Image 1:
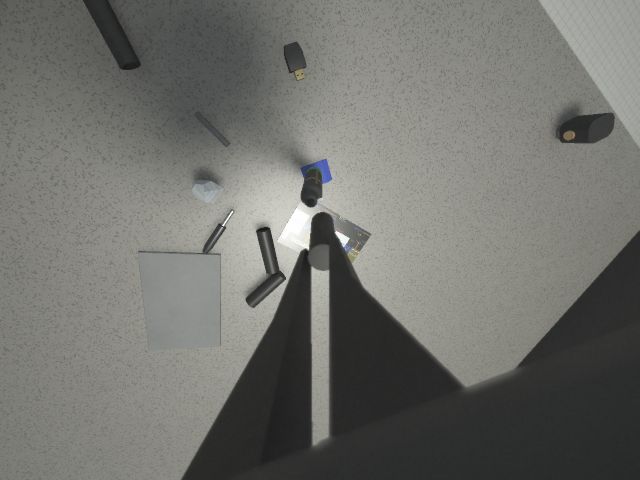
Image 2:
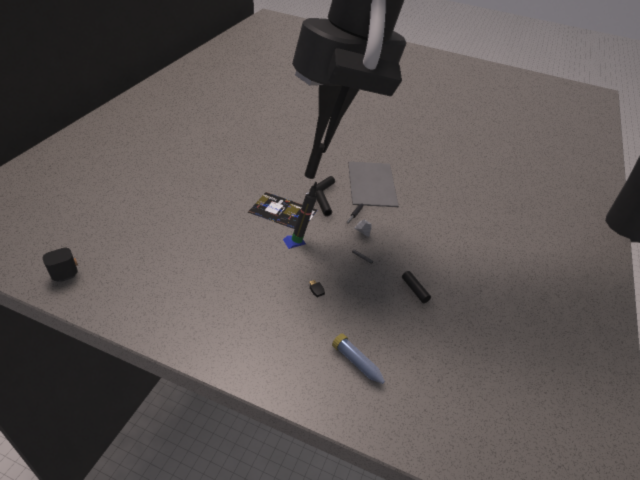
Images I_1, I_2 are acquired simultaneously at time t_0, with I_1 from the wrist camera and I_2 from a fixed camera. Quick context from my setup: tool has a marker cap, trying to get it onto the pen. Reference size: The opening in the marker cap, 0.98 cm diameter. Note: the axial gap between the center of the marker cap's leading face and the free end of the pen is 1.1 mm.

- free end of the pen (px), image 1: (310, 205)
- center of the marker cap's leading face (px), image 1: (322, 222)
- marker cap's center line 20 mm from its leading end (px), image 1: (322, 235)
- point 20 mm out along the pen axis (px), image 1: (309, 216)
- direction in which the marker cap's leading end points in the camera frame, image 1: [0.00, -0.42, 0.91]
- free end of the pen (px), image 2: (316, 182)
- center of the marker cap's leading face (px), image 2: (309, 176)
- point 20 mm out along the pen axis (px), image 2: (320, 168)
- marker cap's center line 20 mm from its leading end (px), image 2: (313, 162)
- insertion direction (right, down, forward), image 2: [-0.28, 0.77, 0.58]
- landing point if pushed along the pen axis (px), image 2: (309, 176)
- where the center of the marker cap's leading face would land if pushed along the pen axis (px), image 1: (322, 221)
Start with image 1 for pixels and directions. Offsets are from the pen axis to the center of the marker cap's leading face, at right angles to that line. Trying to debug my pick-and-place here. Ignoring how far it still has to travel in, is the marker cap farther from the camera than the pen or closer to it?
Farther
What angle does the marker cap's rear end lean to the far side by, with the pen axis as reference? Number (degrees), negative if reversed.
0
